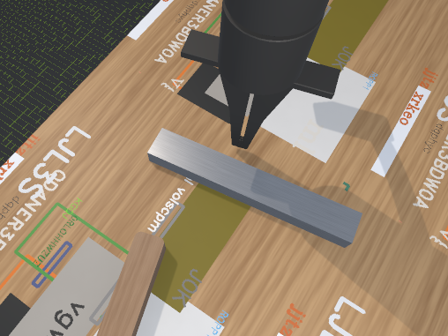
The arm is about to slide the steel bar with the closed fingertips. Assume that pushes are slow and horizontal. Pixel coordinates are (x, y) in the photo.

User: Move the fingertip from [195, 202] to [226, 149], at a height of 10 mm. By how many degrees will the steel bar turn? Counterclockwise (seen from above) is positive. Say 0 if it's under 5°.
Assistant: -23
